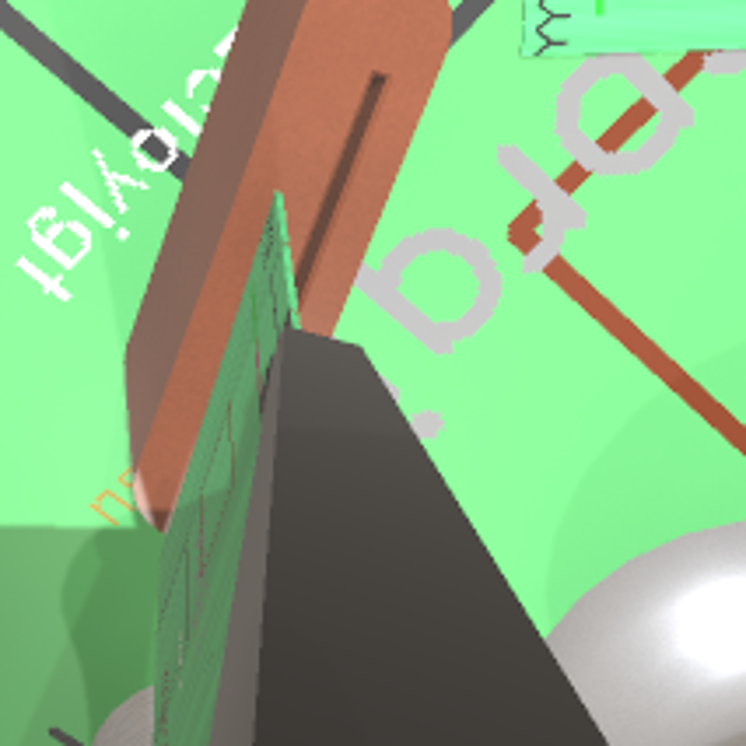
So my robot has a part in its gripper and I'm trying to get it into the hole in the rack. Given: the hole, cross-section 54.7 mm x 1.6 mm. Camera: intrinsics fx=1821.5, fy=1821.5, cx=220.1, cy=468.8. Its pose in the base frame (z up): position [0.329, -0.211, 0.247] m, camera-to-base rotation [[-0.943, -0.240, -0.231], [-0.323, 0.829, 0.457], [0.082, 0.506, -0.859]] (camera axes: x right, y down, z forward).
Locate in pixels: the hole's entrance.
x=302, y=277
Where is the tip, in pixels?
x=217, y=383
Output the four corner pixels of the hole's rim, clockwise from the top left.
x=372, y=81, x=385, y=85, x=240, y=453, x=228, y=451
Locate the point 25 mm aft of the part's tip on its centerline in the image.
x=220, y=470
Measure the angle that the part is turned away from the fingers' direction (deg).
3 degrees
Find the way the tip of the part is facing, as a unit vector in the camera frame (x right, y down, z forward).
[-0.01, -0.45, 0.89]
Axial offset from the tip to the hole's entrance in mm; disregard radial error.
1 mm
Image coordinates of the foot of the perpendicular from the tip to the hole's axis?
x=304, y=282
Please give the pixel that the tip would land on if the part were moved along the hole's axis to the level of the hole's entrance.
x=217, y=378
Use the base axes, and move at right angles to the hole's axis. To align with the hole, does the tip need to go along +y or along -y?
-y
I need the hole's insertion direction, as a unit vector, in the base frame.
[0.00, 0.00, -1.00]
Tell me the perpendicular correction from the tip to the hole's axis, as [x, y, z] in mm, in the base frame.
[-5.8, -16.8, 0.0]
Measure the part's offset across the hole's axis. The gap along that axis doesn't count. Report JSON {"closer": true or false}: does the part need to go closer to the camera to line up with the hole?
{"closer": true}
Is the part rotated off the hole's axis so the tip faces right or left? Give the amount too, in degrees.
Right, 3 degrees
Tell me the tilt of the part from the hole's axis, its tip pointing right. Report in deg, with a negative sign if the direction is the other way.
3
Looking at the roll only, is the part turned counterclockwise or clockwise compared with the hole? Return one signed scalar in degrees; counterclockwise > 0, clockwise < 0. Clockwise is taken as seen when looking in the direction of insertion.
2
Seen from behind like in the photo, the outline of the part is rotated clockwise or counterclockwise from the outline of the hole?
counterclockwise
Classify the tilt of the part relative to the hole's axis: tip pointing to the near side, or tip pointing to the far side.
Far side
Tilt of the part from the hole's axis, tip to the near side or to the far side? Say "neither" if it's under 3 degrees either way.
Far side
